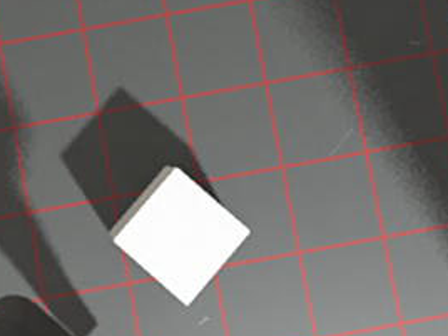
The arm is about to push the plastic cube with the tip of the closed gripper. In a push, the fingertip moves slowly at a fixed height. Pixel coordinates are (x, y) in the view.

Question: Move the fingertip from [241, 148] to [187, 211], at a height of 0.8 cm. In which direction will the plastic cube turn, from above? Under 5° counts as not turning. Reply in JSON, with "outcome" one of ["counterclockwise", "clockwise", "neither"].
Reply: {"outcome": "neither"}
